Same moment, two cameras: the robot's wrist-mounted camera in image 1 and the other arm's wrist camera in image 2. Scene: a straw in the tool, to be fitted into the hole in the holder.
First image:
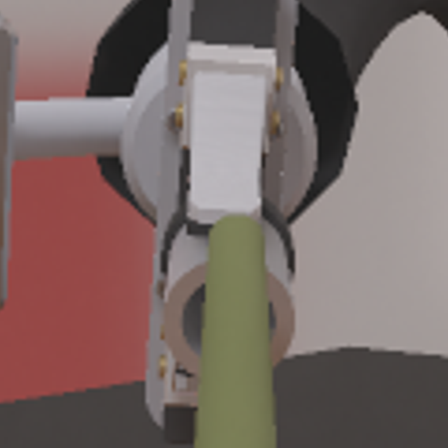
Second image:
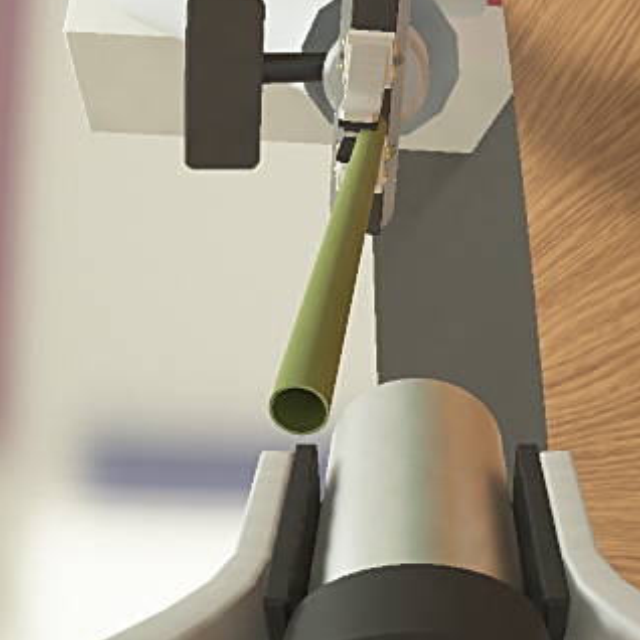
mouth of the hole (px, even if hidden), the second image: [416, 449]
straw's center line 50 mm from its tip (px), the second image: [338, 262]
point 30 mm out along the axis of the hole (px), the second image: [416, 335]
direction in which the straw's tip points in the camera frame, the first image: [0.01, -0.27, 0.96]
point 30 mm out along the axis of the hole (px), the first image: [229, 394]
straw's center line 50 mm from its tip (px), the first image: [235, 366]
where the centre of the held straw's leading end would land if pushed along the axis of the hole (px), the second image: [290, 447]
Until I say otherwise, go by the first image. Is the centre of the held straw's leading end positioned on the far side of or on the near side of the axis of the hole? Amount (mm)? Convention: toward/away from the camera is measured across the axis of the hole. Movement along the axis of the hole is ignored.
near side, 15.3 mm
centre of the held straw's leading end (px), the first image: [236, 240]
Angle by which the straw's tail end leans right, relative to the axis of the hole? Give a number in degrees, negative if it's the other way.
-1
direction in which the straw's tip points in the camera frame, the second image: [-0.01, 0.27, -0.96]
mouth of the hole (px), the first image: [228, 322]
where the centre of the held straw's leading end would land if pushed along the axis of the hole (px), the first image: [236, 225]
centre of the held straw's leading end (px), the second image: [298, 410]
